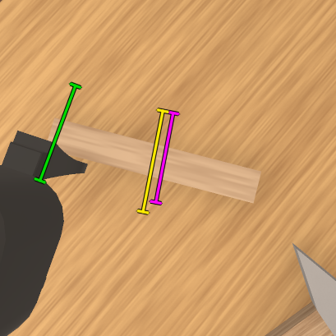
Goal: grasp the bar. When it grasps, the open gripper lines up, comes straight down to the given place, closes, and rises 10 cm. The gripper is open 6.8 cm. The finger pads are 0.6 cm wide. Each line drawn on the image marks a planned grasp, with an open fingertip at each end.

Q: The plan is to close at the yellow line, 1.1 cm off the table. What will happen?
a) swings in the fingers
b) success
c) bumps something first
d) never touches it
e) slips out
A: b
